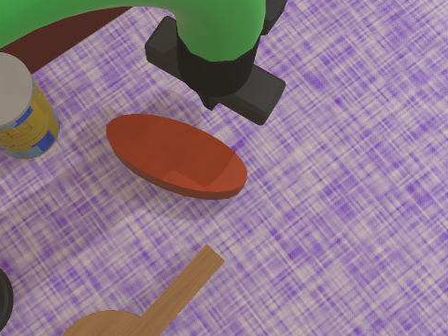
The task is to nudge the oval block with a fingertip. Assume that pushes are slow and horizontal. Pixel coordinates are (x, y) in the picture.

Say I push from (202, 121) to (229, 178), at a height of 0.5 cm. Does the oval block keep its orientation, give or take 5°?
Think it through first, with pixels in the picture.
In the picture, it goes mostly down.
The center of mass is at (176, 157).
The push's line passes right of the center of mass.
Pushing down, right of the center of mass, turns it clockwise.
Answer: No.
